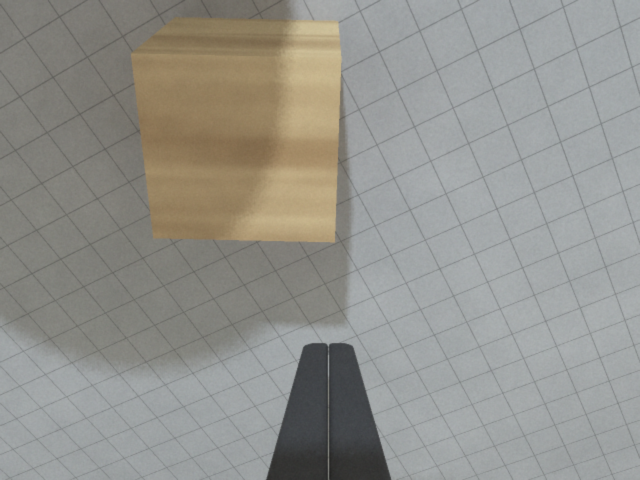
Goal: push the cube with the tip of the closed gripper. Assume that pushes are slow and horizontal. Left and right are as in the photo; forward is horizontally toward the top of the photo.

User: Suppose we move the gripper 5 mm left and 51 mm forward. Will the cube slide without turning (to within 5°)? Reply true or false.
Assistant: false
